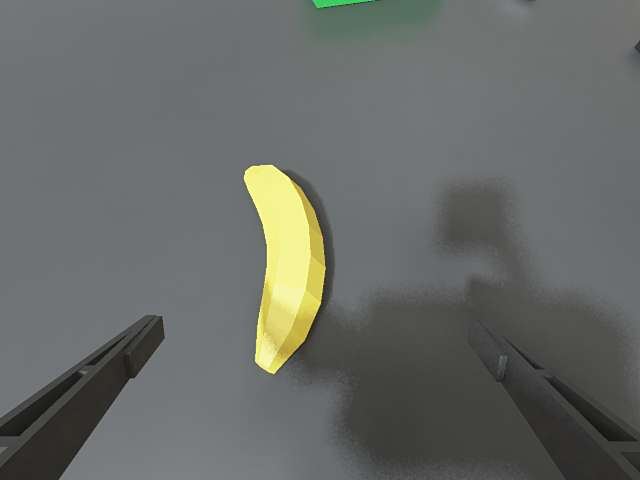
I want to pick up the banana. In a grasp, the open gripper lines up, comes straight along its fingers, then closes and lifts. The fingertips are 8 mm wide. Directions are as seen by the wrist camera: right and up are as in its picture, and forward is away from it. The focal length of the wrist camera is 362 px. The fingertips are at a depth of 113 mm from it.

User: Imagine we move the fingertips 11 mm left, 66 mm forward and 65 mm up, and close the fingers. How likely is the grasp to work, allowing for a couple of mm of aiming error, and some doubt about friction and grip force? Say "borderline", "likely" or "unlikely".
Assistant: unlikely

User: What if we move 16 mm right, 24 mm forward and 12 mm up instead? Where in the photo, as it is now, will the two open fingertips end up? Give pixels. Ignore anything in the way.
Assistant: [234, 279] and [484, 282]

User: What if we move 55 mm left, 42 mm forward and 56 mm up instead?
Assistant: [77, 171] and [299, 174]

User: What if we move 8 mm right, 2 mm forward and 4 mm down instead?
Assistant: [192, 336] and [490, 339]

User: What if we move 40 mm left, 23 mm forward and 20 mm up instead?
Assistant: [84, 259] and [337, 262]
